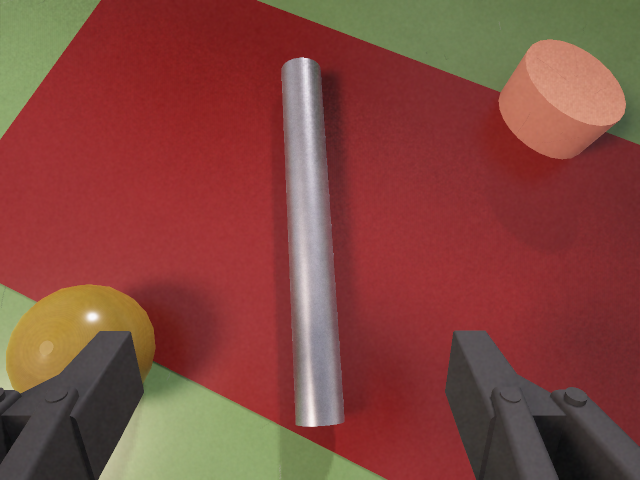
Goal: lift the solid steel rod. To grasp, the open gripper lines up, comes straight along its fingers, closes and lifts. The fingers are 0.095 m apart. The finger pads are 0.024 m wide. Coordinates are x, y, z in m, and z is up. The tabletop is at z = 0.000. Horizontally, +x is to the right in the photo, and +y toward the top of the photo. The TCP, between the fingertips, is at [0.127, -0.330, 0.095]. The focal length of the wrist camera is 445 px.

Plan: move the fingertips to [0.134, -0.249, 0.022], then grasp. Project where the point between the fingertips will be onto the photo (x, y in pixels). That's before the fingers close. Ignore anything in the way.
[320, 200]

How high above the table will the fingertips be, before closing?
0.022 m

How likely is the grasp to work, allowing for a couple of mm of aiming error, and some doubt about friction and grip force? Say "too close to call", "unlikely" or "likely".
too close to call

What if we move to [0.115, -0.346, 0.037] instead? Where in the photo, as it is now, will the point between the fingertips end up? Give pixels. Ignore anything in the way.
[274, 403]

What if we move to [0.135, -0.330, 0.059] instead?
[321, 363]
